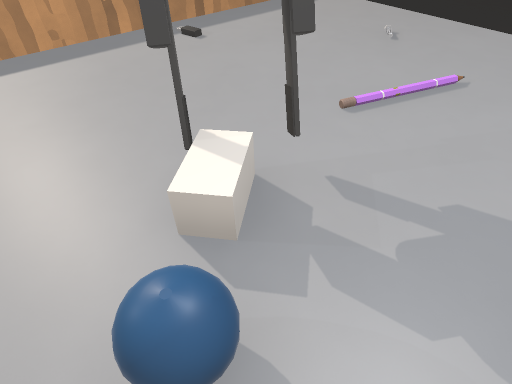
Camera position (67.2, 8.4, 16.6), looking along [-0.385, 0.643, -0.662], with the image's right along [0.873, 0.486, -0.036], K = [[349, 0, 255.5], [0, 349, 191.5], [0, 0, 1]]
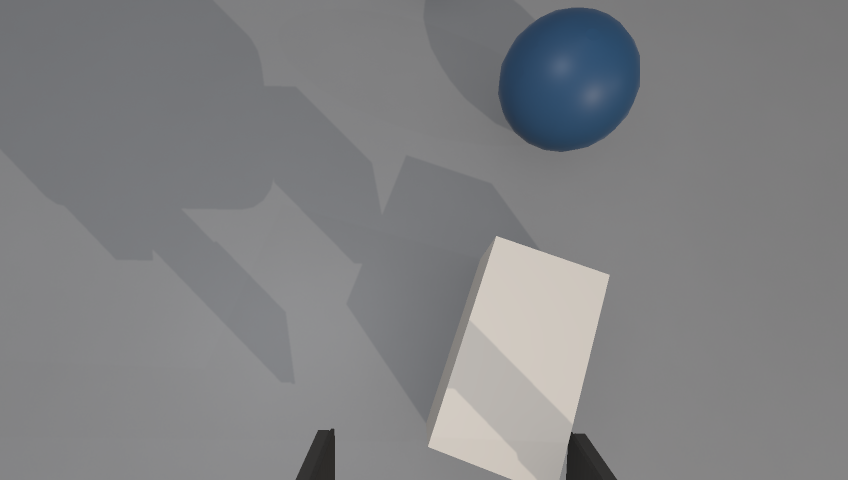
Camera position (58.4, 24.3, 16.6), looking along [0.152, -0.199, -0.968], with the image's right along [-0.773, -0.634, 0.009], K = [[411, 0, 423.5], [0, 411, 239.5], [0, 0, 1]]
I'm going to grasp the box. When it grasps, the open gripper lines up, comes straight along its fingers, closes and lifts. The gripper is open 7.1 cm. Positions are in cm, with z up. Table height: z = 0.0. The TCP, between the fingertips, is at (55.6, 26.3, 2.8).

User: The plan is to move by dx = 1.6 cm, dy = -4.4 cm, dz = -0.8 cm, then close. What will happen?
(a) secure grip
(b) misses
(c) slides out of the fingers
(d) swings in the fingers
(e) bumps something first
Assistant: a

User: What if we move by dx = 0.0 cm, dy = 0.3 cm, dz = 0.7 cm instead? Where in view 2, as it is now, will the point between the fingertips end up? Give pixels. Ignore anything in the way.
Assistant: (445, 476)

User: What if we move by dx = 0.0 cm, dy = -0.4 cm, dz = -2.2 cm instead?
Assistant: (453, 435)

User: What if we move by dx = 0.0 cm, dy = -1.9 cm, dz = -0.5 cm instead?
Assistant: (485, 406)

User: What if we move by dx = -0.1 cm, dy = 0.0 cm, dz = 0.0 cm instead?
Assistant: (454, 463)

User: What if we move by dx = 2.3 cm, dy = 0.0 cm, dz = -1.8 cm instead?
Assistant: (397, 402)
